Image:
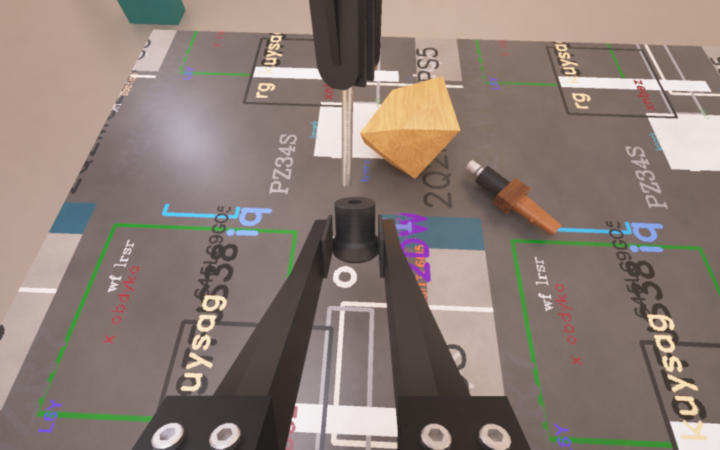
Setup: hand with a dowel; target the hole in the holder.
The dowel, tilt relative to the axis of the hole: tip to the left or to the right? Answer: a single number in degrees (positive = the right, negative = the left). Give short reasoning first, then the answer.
Tip at [346, 184]
30 mm back along its center line: [347, 111]
If it were straight, that would be at [344, 108]
The difference has a component of 2.9 px to the right
At about 2.66 px/mm, that's 2.9 / 2.66 = 1.1 mm
Its tail end leans asin(1.1 / 30) = 2° that way, so its tip points to the left
Final answer: -2
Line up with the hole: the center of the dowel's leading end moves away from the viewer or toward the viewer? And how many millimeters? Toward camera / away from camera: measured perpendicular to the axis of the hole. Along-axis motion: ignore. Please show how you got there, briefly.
Tip at [346, 184], hole at [354, 202]
Gap along the axis ≈ 7.1 mm
Pushed straight in, it lands at [347, 201]
Its miss has a component of 1.2 px away from the viewer
Scale that way ≈ 0.67 px/mm
Offset = 1.2 / 0.67 = 1.8 mm
Final answer: Toward, 1.8 mm
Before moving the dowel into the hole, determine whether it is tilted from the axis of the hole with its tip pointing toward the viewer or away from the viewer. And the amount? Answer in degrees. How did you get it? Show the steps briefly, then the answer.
If it were straight, the dowel would be seen about 76° from end-on
It's seen about 62° from end-on
Its tail end leans 76 - 62 = 14° toward the viewer, so its tip points away from the viewer
Final answer: Away, 14°
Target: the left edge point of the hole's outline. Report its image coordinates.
[348, 202]
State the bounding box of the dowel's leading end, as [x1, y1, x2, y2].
[341, 182, 351, 187]
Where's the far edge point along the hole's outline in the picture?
[354, 200]
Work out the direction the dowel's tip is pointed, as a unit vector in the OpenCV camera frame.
[-0.03, 0.82, 0.56]
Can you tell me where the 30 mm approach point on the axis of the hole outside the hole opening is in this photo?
[353, 127]
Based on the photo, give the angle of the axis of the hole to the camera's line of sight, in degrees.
74°
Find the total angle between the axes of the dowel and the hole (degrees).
15°
